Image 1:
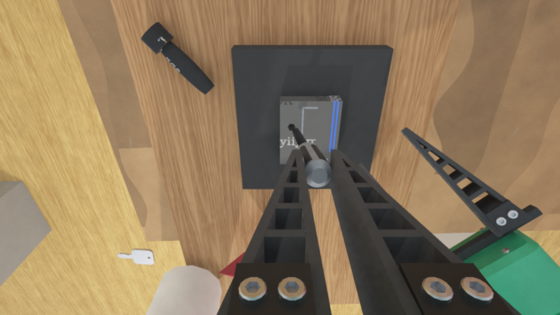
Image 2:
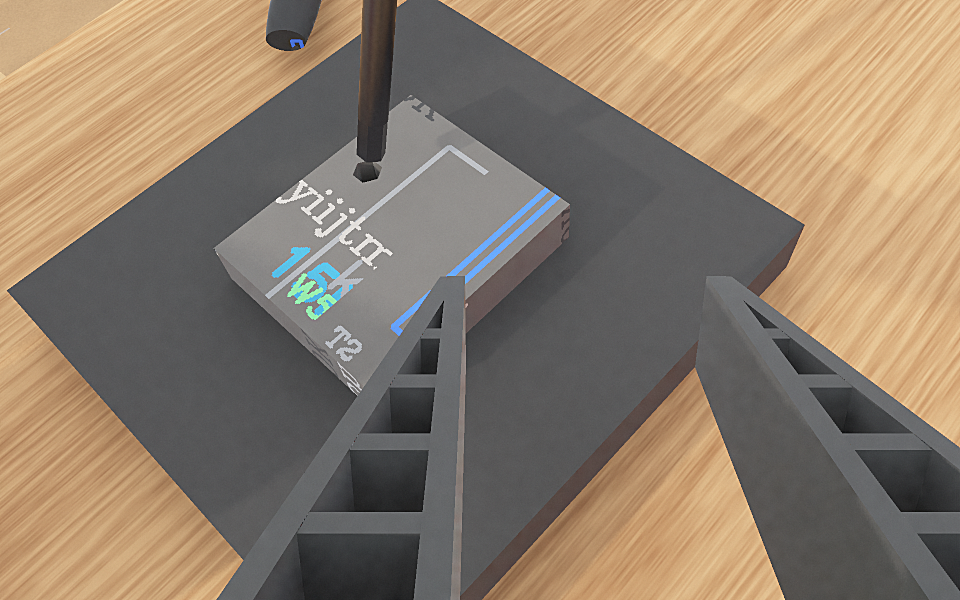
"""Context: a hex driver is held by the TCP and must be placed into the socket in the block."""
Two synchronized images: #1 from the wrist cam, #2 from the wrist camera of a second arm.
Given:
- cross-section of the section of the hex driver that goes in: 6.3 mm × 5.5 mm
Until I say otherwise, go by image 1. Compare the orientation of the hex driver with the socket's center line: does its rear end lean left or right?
right

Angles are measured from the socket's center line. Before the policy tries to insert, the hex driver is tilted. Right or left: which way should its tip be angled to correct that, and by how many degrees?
Right, 4 degrees

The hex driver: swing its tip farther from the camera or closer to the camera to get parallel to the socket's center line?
closer

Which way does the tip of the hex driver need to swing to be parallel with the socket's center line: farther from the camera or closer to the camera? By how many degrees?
closer, 15°

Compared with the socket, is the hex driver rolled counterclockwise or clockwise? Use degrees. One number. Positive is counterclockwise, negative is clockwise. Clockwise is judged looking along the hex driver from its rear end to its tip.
0
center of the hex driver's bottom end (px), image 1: (295, 131)
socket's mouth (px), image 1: (291, 127)
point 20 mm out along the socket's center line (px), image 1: (292, 138)
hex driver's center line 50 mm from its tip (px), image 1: (303, 145)
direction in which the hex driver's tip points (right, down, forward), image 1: [-0.04, -0.27, 0.96]
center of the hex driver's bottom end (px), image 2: (370, 154)
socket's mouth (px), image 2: (367, 171)
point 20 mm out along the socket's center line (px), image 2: (349, 107)
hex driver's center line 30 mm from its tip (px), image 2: (378, 31)
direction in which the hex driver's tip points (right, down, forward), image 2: [-0.14, 0.65, 0.75]
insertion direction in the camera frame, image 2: [0.07, 0.52, 0.85]
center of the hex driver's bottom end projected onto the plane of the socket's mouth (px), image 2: (377, 178)
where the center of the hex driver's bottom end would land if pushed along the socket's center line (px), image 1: (295, 127)

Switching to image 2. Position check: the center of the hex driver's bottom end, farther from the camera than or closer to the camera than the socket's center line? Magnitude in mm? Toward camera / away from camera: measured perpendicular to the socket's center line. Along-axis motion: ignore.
closer, 2.8 mm

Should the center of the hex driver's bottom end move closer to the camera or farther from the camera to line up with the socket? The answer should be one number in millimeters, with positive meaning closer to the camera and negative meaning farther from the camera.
-2.8
